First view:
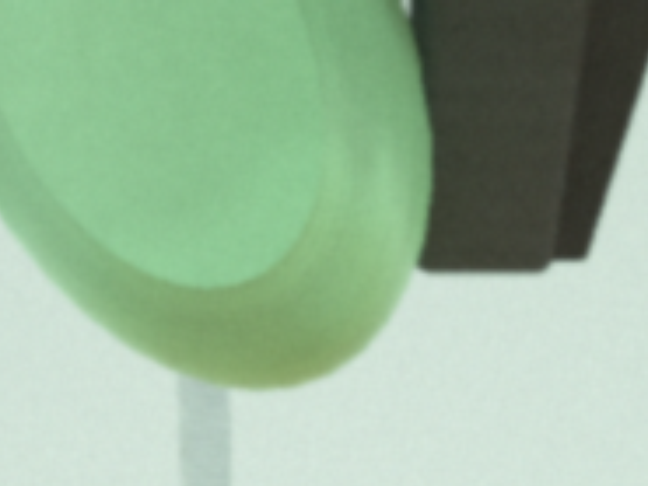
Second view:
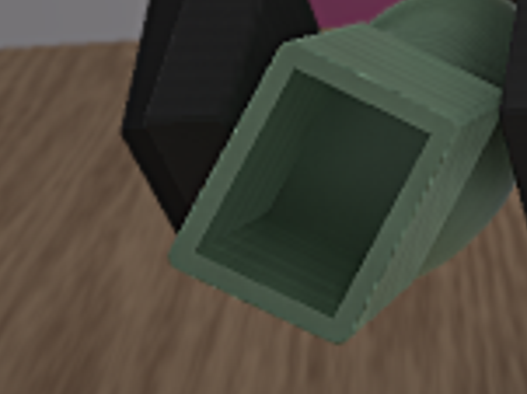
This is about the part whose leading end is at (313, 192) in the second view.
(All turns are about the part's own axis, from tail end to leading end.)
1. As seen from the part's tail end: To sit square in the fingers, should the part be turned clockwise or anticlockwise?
Clockwise
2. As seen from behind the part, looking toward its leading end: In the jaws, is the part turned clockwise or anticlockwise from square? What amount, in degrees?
Anticlockwise, 27.3 deg
